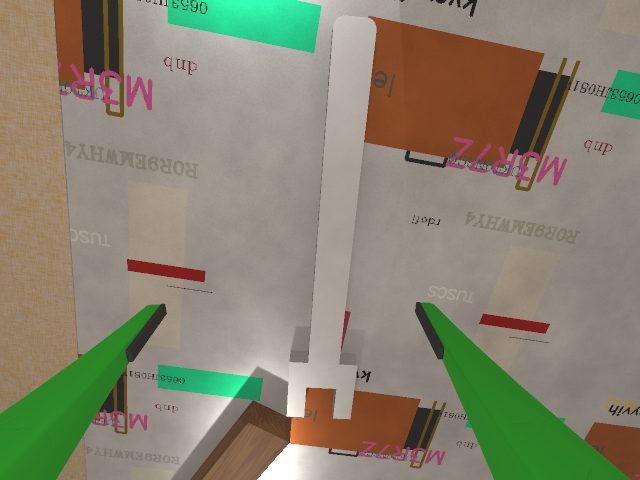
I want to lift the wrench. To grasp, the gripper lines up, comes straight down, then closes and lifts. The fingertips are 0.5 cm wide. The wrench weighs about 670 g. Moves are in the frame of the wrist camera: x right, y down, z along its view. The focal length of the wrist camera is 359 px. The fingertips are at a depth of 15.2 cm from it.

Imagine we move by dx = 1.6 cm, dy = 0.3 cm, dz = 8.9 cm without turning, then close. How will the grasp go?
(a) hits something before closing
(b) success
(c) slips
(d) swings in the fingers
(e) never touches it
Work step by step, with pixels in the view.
Open fingertips: (248, 287) and (404, 286)
Their height above the table: 0.5 cm
Way in: clear.
The fingers overlap it by 0.8 cm from their tips.
Width at the pads: 2.1 cm
Once gripped, the pads press on it about 5° from head-on.
Weight: about 670 g
Center of mass: (331, 271), 1.2 cm horizontally from the middle of where it's gripped
The pads can hold that.
Answer: b
